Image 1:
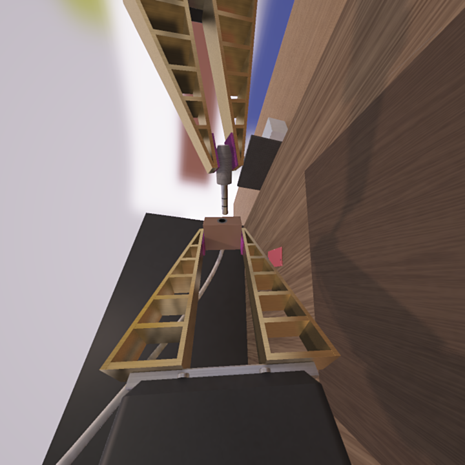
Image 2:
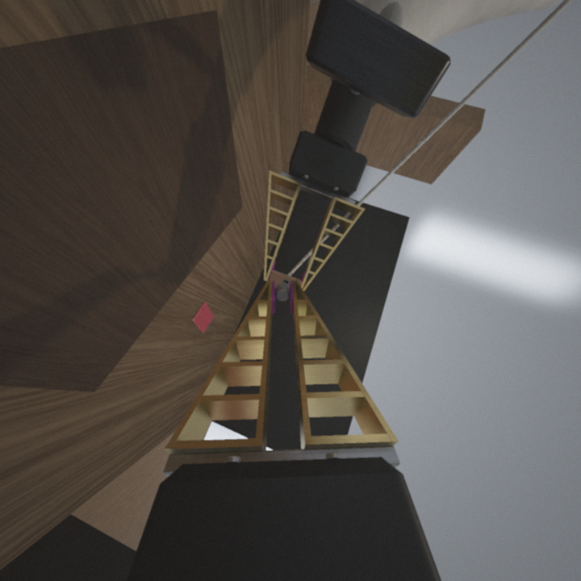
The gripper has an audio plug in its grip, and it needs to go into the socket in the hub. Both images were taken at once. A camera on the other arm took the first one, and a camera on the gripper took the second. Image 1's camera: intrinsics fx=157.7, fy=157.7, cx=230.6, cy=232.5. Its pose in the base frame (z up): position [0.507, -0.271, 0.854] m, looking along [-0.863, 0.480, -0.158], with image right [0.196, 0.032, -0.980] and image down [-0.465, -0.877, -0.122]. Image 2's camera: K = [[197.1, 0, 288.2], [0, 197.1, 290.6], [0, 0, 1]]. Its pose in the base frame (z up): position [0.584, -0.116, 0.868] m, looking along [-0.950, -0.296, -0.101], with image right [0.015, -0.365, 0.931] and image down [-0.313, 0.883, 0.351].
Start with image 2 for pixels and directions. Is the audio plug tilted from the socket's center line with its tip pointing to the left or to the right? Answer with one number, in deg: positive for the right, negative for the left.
-0.4
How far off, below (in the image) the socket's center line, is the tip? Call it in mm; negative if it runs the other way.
-0.1
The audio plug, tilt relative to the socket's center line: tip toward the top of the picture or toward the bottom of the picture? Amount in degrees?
Up, 1.9 degrees
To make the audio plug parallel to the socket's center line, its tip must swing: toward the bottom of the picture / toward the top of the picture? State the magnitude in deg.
Down, 1.9 degrees
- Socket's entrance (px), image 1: [222, 220]
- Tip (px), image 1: [225, 214]
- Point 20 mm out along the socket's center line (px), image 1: [221, 201]
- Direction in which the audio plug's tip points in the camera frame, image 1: [0.00, 0.82, 0.57]
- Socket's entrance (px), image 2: [285, 283]
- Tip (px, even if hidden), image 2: [282, 283]
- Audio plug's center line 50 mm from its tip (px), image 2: [282, 293]
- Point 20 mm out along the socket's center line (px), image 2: [285, 285]
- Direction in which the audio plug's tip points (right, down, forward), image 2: [-0.03, -0.19, 0.98]
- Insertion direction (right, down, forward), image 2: [-0.02, -0.16, 0.99]
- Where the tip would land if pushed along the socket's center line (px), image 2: [282, 283]
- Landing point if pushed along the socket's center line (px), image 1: [225, 220]
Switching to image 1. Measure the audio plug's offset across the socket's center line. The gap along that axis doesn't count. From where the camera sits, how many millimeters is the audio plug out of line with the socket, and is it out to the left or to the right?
3.0 mm, to the right
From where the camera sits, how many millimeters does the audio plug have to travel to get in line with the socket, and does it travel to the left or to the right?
3.0 mm, to the left
